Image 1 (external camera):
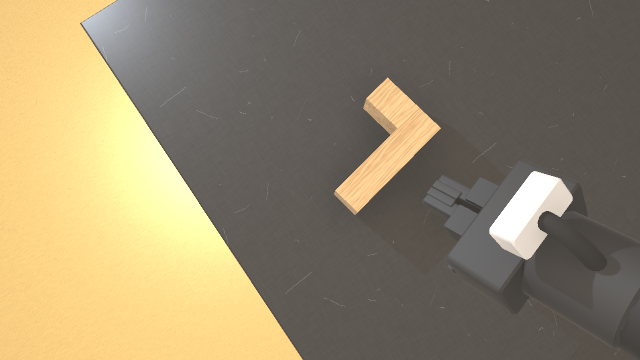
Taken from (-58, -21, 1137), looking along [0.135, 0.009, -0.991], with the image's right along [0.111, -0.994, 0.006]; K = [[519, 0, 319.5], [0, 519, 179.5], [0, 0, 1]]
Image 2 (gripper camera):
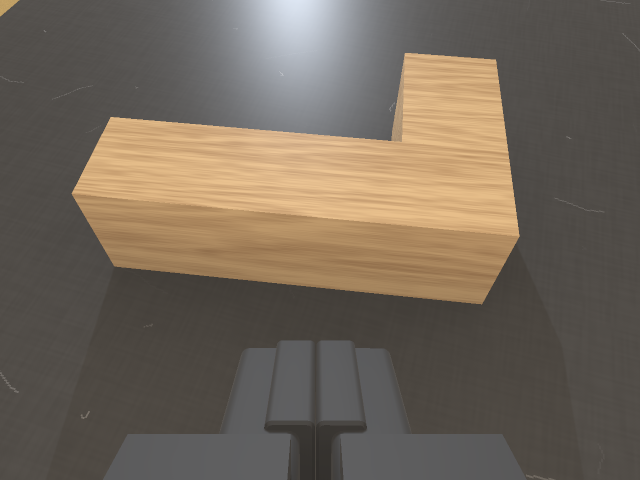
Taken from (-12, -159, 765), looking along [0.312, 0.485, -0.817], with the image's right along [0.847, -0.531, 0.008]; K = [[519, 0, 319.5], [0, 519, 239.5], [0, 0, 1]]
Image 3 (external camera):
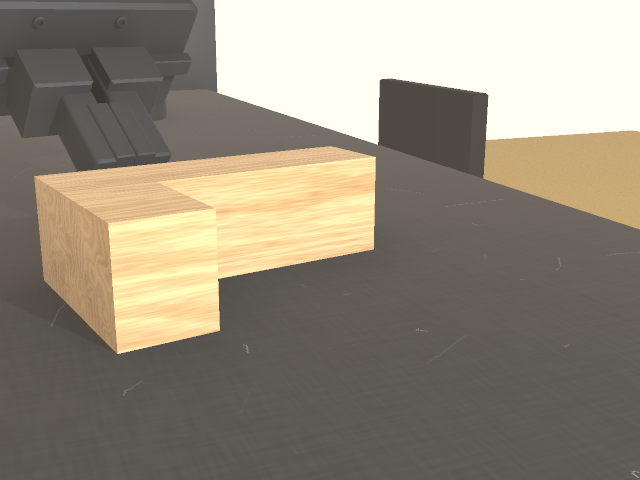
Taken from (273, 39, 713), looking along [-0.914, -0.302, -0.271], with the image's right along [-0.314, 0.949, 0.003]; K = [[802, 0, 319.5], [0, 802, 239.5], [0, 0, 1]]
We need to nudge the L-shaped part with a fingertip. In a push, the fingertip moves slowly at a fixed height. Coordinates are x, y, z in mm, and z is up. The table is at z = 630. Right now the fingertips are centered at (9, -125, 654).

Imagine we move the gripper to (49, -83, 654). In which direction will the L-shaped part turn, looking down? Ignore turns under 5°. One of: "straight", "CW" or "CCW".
CCW

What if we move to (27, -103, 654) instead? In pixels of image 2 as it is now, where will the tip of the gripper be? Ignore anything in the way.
(332, 273)

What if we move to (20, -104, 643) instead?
(309, 312)

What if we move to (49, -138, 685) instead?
(540, 274)

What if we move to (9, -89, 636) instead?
(248, 300)

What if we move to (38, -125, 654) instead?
(418, 320)
